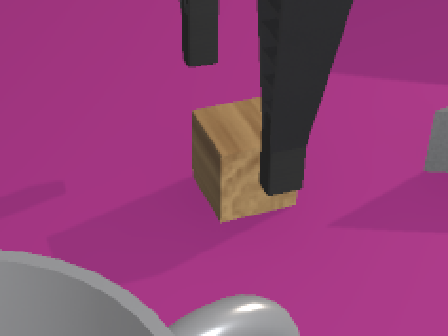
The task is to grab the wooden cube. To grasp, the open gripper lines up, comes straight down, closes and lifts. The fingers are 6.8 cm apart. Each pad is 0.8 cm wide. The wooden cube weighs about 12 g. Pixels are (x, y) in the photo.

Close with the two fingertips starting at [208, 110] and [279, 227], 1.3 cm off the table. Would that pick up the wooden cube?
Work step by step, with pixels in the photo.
Way in: clear.
The fingers overlap it by 1.4 cm from their tips.
Width at the pads: 2.6 cm
Once gripped, the pads press on it head-on.
Weight: about 12 g
Center of mass: [244, 157], 0.2 cm horizontally from the middle of where it's gripped
The pads can hold that.
Answer: Yes
